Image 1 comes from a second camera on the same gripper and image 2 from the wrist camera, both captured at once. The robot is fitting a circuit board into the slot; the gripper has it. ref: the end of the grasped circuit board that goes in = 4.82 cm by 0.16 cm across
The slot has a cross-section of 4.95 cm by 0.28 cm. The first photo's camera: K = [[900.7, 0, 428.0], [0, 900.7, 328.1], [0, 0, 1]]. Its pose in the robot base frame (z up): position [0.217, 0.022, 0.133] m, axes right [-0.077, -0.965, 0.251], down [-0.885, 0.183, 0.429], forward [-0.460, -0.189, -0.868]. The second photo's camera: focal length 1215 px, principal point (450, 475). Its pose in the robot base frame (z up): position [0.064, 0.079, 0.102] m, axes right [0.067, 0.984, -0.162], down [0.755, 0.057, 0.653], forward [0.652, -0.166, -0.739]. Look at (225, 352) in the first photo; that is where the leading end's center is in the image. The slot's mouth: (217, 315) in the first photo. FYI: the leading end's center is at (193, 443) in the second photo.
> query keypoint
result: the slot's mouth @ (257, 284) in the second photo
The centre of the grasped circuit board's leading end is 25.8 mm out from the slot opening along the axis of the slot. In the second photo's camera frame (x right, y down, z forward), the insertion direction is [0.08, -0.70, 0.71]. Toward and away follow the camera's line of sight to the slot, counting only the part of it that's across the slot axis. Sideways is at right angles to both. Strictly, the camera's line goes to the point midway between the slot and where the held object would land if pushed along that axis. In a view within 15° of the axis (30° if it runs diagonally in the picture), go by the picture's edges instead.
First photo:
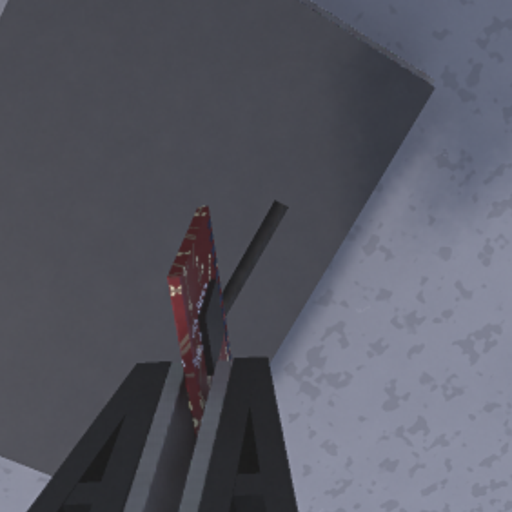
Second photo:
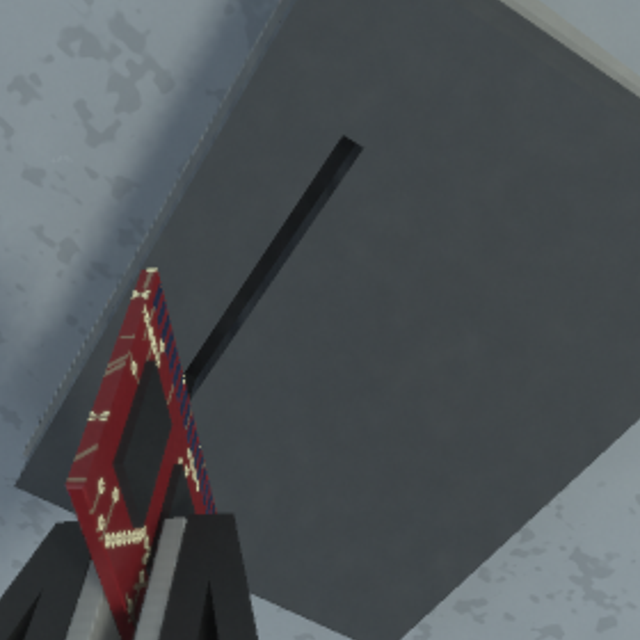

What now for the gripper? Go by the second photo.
Swing the circuit board's back end 3° left, pivoting on its leading end. Roll it 35° clockwise, as seen from its back end. Move the circuit board 1.3 mm right and 4.6 mm to the near side. Then push it straight in.
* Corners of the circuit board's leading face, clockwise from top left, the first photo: (198, 209), (209, 208), (249, 477), (240, 478)
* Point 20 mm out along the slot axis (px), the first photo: (212, 360)
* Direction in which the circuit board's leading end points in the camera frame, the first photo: [-0.12, -0.39, 0.91]
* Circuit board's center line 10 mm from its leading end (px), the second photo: (177, 505)
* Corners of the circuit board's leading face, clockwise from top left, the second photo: (143, 271), (159, 271), (233, 577), (220, 577)
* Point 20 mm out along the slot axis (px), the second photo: (224, 386)
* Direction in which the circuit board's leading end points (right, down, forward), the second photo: [0.03, -0.70, 0.71]
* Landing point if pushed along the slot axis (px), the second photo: (238, 307)
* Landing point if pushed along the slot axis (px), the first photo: (230, 295)
